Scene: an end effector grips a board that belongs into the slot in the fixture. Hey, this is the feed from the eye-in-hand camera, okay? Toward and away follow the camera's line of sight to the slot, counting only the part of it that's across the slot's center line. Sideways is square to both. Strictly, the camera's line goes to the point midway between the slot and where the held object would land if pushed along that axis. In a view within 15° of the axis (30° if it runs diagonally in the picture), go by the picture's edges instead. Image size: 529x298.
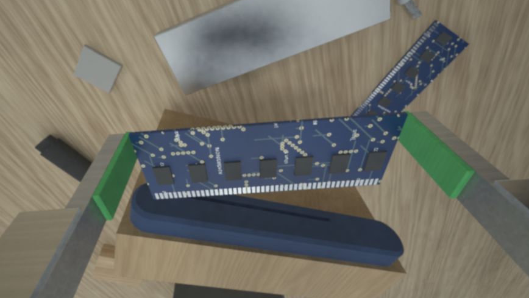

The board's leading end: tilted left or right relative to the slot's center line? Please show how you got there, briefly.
Leading end at [265, 190]
30 mm back along its center line: [265, 136]
If it were straight, that would be at [292, 136]
The difference has a component of 24.2 px left
At about 2.74 px/mm, that's 24.2 / 2.74 = 8.8 mm
Its rear end leans asin(8.8 / 30) = 17° that way, so its leading end points right
Final answer: right
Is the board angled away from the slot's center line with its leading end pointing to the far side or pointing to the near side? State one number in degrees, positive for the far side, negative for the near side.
11
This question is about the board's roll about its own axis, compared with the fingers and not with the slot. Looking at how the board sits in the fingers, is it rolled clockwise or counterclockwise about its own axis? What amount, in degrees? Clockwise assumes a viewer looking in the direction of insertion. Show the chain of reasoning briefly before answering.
Across its leading end, its midline runs from [159, 197] to [372, 183]
Square in the fingers, that would run from [159, 197] to [372, 183]
So it's rolled about 0°
Final answer: 0 deg
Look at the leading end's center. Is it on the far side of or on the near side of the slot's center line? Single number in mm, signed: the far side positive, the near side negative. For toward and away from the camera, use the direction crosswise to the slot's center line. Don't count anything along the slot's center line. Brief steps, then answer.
Leading end at [265, 190], slot at [246, 206]
Gap along the axis ≈ 23.6 mm
Pushed straight in, it lands at [248, 223]
Its miss has a component of 14.8 px to the near side
Scale that way ≈ 1.5 px/mm
Offset = 14.8 / 1.5 = 9.9 mm
Final answer: -9.9
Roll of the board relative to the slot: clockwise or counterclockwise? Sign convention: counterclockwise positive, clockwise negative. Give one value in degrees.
0
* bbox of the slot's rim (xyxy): [153, 188, 328, 221]
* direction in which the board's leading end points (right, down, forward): [0.07, 0.80, 0.60]
